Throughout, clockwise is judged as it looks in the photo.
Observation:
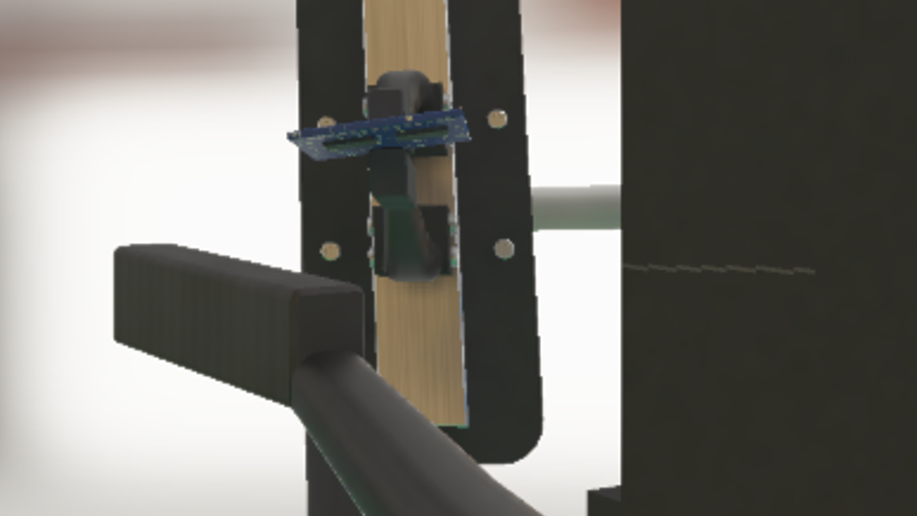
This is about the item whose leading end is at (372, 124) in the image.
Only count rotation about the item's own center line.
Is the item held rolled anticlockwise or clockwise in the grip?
Anticlockwise
